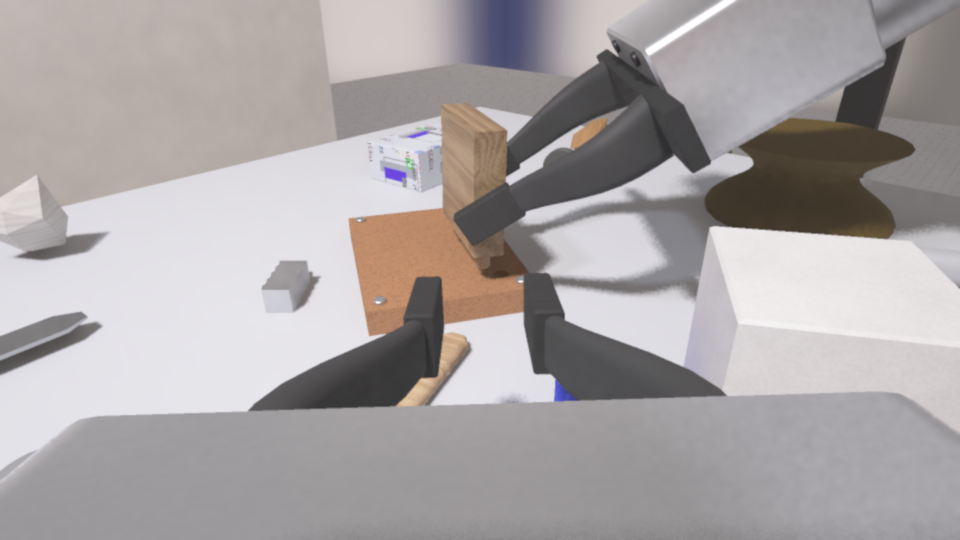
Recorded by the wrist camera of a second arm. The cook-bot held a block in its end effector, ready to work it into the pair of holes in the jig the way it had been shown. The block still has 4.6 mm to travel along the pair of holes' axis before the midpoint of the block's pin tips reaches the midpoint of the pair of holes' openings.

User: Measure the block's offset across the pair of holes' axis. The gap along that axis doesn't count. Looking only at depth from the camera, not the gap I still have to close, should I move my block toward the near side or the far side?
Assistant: Toward the far side.

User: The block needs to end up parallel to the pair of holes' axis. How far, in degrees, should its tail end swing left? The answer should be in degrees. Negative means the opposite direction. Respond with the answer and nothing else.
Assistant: 1

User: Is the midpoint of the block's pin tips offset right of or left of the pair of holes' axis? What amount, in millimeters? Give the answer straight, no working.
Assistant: left, 7.6 mm

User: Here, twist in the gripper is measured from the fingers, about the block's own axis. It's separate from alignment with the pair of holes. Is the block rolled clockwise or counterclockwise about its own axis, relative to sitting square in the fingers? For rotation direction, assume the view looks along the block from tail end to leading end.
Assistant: counterclockwise

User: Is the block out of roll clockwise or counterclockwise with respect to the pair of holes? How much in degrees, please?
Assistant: counterclockwise, 1 degree
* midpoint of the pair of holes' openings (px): (488, 256)
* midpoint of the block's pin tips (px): (470, 248)
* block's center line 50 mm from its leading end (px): (471, 127)
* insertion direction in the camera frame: [0.01, 0.89, 0.46]
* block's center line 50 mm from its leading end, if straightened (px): (468, 128)
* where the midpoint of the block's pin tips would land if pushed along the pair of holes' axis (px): (470, 258)
